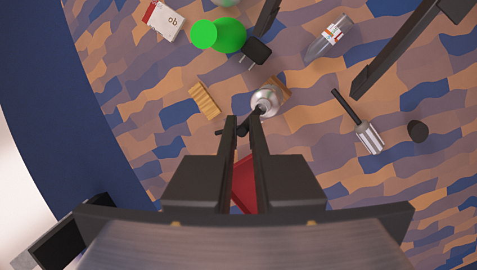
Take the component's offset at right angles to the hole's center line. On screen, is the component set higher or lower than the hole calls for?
higher
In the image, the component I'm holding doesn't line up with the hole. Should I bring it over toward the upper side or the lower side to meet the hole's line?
lower
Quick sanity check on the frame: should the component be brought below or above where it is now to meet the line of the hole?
Below
